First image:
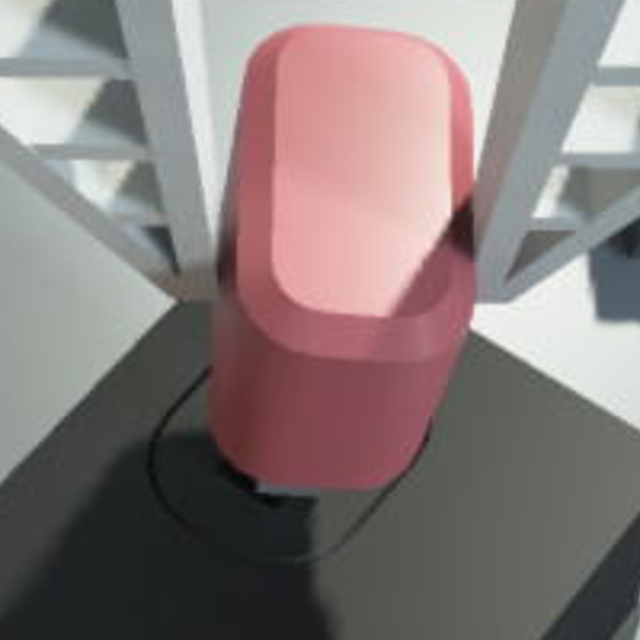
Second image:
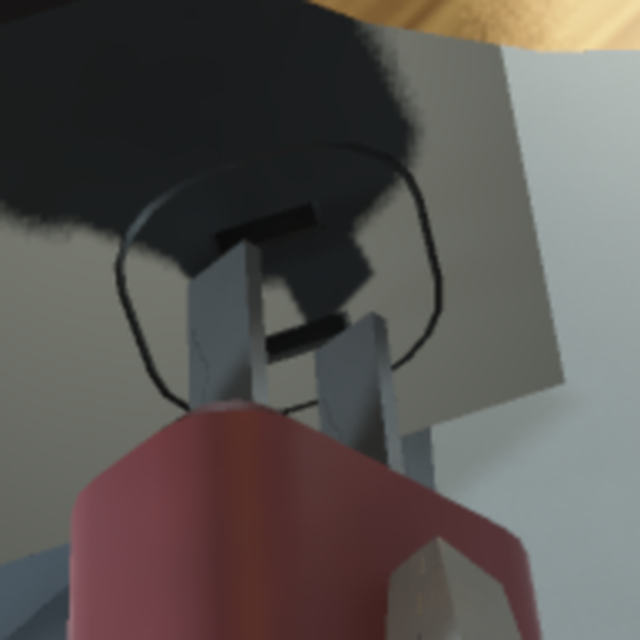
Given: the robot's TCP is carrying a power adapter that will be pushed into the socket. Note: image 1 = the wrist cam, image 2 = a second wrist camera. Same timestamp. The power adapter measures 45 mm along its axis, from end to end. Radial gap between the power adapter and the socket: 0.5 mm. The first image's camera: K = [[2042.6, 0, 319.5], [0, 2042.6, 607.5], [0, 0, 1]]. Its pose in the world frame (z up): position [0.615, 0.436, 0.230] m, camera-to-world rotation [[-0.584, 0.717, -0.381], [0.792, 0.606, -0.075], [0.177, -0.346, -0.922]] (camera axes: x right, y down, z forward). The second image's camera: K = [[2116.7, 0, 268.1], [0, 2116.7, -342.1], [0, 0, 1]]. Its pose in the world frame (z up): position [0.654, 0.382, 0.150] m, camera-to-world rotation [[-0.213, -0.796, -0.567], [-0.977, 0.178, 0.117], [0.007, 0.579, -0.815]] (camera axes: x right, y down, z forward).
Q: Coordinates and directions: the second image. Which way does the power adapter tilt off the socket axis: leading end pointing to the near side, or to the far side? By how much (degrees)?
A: 0.2° to the near side
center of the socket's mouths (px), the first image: [290, 436]
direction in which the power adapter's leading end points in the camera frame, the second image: [-0.05, -0.57, 0.82]
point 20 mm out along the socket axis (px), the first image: [290, 316]
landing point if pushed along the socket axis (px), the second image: [283, 285]
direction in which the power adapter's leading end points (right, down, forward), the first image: [-0.14, 0.37, 0.92]
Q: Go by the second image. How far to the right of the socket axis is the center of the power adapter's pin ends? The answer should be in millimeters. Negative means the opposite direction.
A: 0.0
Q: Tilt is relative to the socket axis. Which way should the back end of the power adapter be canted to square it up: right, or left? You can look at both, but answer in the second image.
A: It should be canted right.
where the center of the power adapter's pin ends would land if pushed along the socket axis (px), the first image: [289, 438]
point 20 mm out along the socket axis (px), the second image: [350, 520]
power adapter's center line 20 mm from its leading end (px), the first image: [317, 330]
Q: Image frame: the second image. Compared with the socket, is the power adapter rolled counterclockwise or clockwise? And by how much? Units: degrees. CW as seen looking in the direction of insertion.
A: 36.5° counterclockwise
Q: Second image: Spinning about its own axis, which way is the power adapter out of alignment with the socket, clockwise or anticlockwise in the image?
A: It's out anticlockwise.
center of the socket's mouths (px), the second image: [284, 287]
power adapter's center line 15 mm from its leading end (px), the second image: [300, 478]
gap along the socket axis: 1.2 mm
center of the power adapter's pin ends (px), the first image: [289, 431]
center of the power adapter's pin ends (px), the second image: [287, 297]
